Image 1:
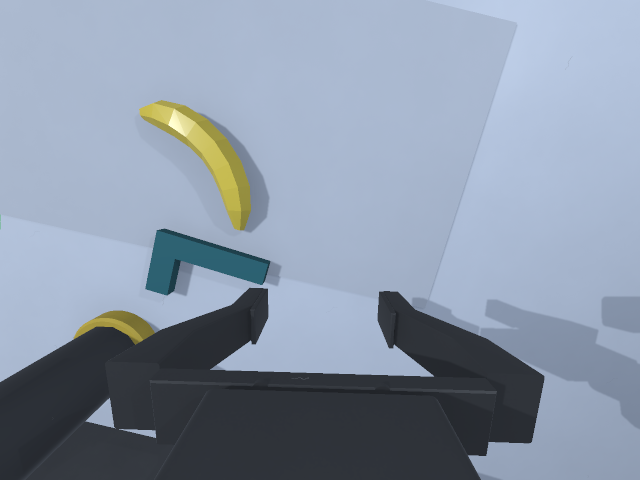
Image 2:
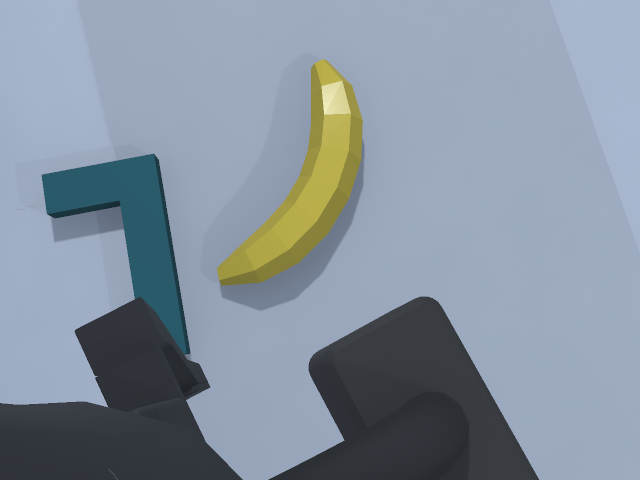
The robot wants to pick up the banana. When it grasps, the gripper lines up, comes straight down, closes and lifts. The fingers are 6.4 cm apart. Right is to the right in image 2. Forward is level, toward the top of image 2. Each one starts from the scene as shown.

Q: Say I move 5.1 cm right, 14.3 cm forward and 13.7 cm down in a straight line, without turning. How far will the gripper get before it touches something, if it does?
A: About 17.1 cm

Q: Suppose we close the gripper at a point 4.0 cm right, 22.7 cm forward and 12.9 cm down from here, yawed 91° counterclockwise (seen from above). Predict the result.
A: It slips out of the fingers as they lift.

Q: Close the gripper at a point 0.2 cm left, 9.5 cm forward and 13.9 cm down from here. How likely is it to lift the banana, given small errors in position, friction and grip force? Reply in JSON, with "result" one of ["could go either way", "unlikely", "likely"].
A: {"result": "likely"}
